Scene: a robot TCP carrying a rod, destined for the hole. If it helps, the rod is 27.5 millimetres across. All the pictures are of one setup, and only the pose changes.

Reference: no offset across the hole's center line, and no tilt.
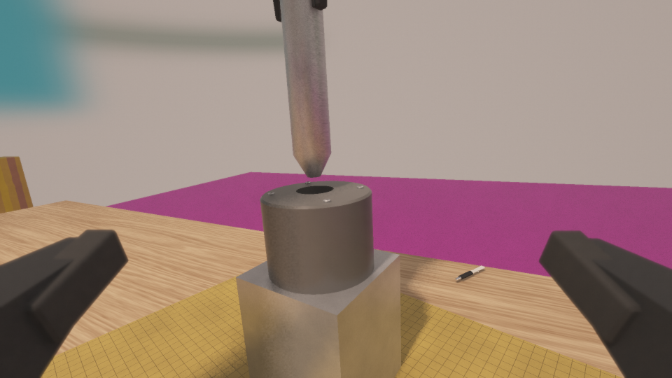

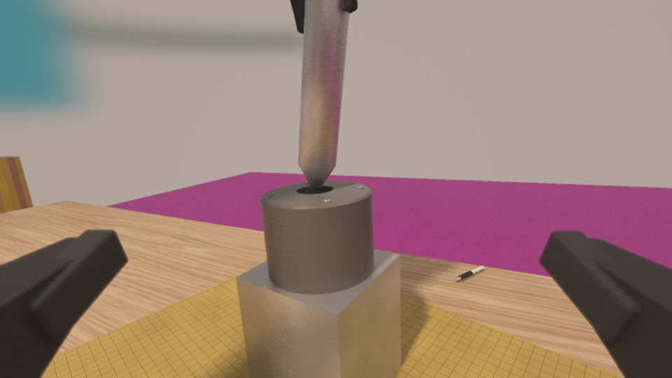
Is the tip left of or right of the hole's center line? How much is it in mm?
Right, 0.8 mm

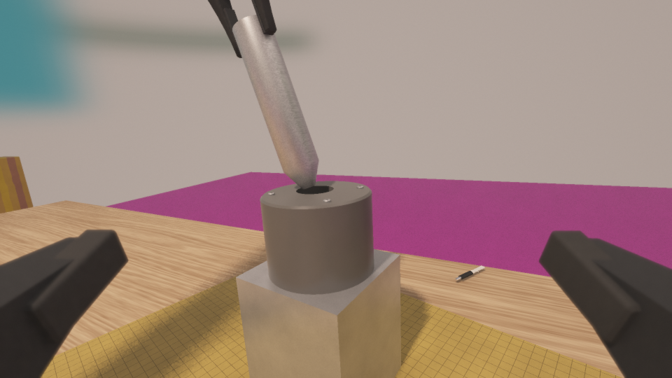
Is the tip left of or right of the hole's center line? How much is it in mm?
Left, 4.3 mm

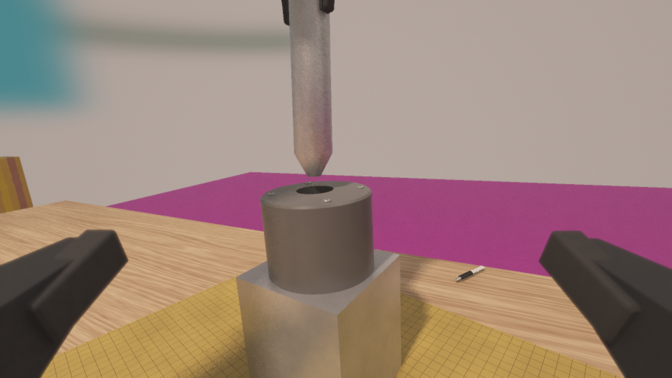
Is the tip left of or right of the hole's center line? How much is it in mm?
Right, 0.1 mm

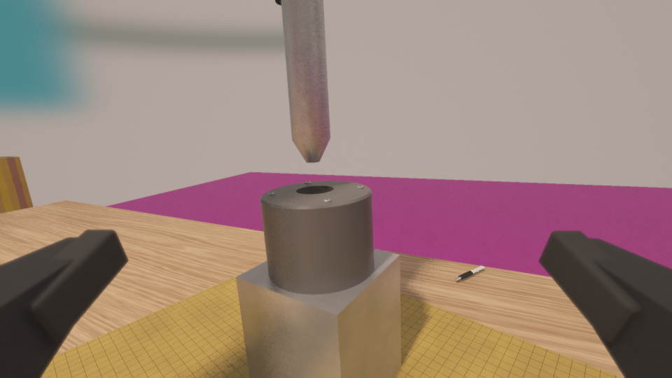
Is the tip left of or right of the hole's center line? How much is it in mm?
0.0 mm

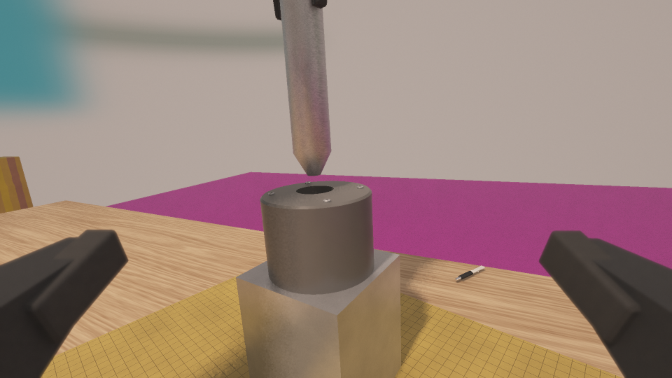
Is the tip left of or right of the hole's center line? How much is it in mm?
Right, 0.1 mm

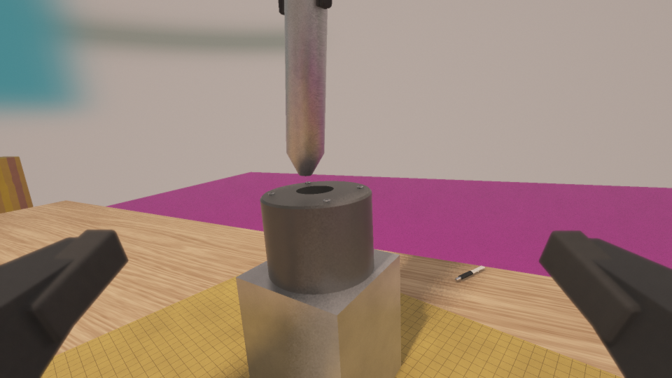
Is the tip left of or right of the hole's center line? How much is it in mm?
Left, 6.2 mm

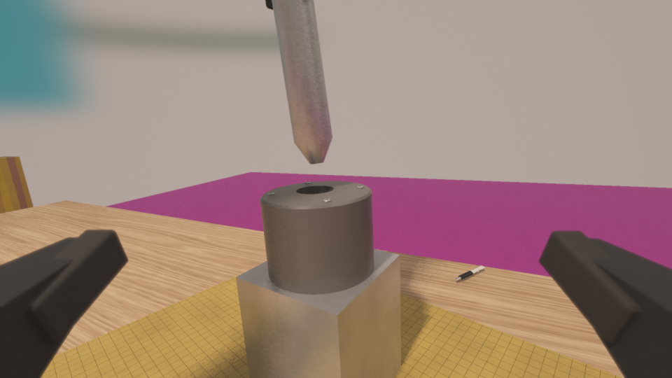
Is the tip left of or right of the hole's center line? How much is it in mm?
Right, 2.8 mm
